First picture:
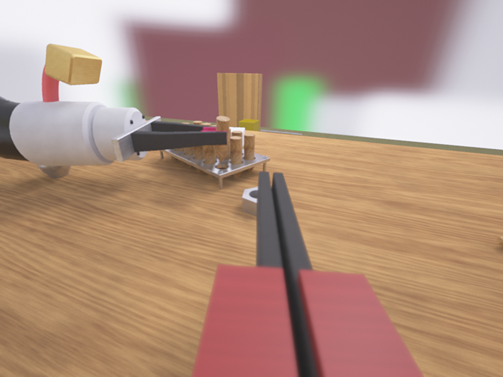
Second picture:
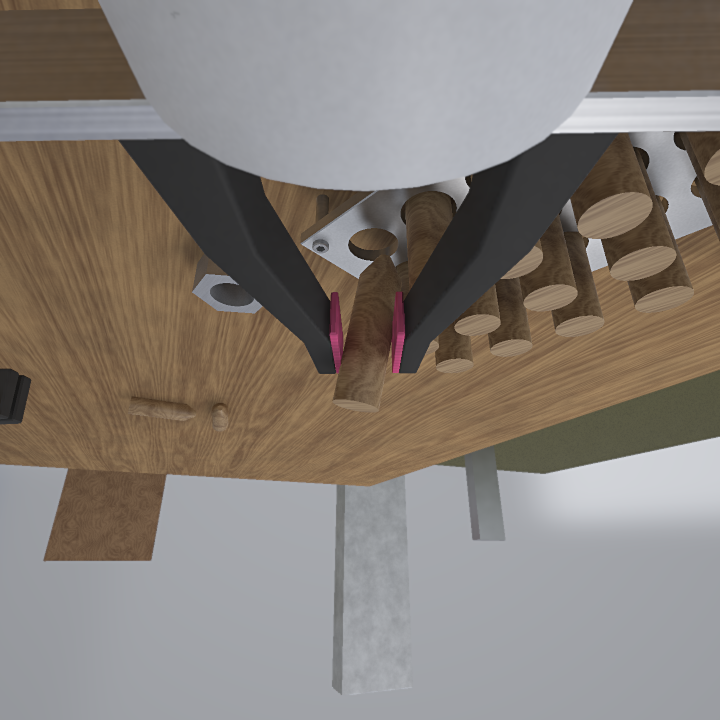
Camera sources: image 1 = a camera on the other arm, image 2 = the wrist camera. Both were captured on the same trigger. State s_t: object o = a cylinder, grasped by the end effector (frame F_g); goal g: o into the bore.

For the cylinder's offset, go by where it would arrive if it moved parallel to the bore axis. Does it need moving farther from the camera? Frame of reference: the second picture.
Yes.
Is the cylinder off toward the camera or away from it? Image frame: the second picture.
toward
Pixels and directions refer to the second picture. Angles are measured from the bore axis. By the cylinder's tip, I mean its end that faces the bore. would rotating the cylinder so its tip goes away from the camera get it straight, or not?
yes
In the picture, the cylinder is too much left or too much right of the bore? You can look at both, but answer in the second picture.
Too much right
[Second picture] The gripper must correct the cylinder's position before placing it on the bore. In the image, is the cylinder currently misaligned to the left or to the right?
To the right
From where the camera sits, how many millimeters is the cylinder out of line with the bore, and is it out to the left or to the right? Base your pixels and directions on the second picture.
4.3 mm, to the right
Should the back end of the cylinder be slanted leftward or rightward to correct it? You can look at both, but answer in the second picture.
It should be slanted rightward.
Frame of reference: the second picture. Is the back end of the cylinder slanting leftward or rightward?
It slants leftward.
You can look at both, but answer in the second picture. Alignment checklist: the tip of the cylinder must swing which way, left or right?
left
